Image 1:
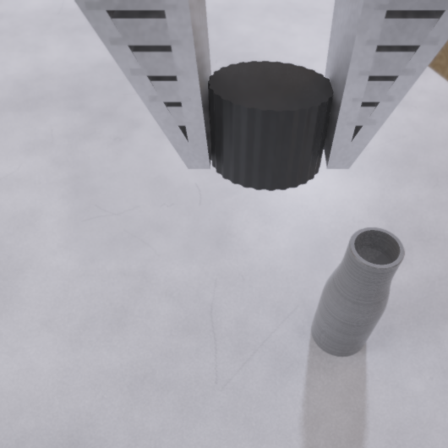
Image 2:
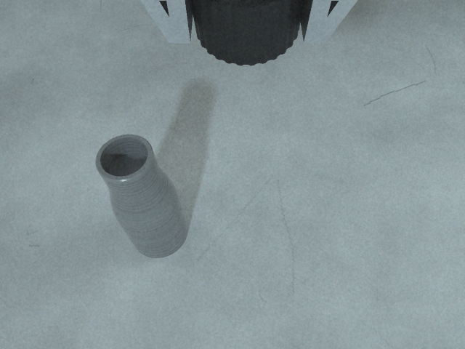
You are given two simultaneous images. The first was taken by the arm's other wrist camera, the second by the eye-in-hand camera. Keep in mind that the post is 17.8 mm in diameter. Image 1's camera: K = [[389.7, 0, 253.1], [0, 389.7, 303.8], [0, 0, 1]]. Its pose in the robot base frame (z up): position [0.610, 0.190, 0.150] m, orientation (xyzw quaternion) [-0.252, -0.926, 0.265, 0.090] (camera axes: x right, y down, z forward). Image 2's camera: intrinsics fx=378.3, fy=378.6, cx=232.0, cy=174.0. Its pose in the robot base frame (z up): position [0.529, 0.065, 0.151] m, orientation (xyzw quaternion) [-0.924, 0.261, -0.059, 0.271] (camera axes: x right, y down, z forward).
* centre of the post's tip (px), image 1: (377, 246)
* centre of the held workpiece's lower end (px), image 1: (265, 159)
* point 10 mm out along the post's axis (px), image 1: (387, 224)
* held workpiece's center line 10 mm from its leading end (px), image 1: (269, 113)
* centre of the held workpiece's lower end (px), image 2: (247, 24)
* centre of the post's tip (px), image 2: (124, 156)
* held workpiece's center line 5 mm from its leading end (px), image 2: (247, 7)
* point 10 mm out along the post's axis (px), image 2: (114, 136)
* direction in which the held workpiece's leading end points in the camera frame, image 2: [0.05, 0.41, 0.91]
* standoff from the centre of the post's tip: 39 mm
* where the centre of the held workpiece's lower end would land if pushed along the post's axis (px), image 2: (247, 129)
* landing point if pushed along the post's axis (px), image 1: (258, 267)
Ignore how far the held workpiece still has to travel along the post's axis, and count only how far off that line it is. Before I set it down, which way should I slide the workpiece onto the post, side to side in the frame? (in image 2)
Left
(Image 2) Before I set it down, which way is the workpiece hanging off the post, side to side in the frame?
Right
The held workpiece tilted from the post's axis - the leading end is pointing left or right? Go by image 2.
right
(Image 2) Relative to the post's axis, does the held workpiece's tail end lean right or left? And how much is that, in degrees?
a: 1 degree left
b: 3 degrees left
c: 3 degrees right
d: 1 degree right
b
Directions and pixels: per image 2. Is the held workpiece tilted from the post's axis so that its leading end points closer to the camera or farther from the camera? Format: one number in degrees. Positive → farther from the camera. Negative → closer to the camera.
+8
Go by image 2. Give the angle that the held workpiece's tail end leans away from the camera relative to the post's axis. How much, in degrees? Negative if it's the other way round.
-8
